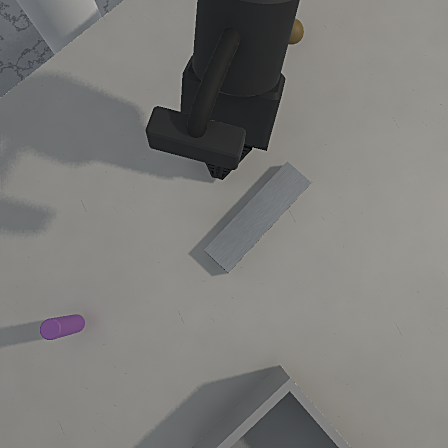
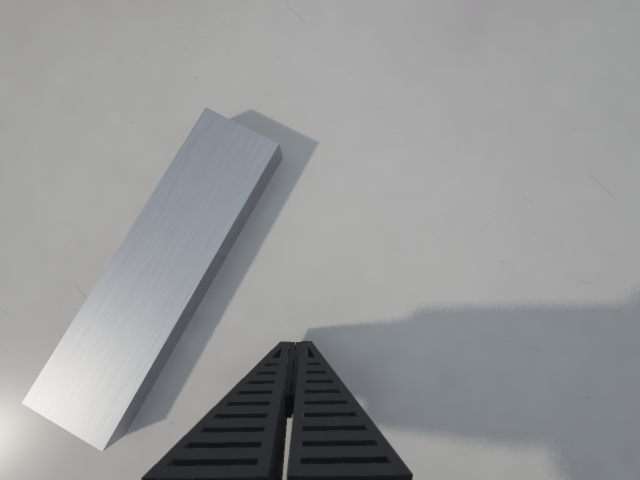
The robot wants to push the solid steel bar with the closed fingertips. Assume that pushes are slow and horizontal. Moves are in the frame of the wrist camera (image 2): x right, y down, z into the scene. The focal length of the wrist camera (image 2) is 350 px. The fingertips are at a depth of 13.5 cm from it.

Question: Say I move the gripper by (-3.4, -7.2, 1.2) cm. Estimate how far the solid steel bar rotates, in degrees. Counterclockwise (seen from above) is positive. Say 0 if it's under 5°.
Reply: 20
